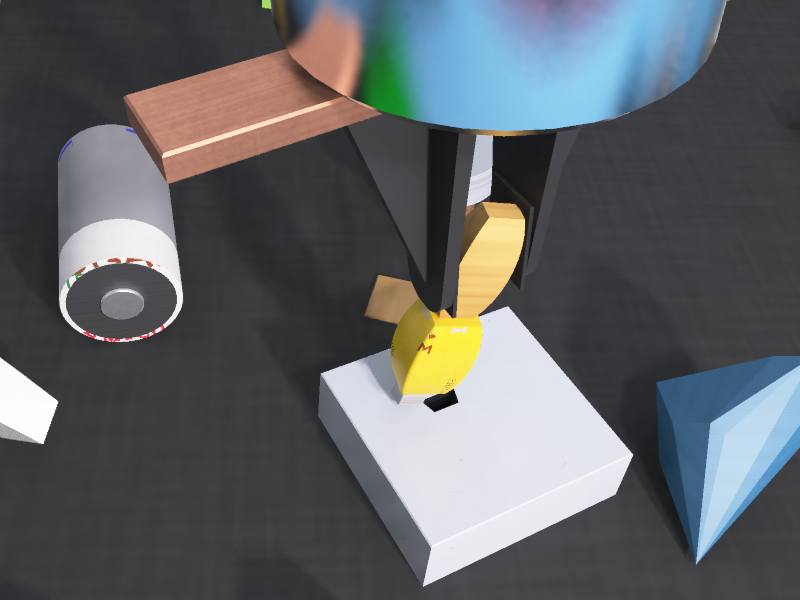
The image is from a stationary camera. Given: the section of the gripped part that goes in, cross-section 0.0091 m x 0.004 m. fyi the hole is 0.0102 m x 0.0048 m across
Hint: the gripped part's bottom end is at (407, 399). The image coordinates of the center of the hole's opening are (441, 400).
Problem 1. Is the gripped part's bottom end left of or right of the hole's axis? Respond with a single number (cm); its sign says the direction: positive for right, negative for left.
-0.87
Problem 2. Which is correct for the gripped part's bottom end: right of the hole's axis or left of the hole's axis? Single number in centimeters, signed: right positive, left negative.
-0.87
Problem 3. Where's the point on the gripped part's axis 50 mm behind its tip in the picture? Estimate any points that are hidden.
(477, 261)
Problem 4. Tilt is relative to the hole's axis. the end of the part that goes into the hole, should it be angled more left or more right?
right
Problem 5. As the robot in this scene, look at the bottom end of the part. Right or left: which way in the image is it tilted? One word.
left
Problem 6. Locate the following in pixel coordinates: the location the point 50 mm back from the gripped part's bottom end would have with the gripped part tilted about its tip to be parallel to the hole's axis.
(430, 257)
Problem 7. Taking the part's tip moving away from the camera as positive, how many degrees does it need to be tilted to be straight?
3°
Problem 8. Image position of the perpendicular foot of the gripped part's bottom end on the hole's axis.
(442, 398)
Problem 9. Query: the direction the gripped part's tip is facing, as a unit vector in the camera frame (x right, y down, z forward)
[-0.31, 0.68, 0.66]
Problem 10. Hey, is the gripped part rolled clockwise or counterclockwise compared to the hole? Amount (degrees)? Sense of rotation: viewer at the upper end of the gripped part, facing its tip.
clockwise, 13 degrees
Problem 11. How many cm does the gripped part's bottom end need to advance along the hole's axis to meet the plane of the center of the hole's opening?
0.10 cm
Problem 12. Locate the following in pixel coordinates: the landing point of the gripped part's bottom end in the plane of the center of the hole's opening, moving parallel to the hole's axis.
(407, 401)
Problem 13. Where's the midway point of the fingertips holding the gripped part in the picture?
(471, 284)
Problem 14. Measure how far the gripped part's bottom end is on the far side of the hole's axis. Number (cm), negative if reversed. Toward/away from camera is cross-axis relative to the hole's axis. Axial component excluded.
-0.23
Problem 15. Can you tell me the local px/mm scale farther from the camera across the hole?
3.0
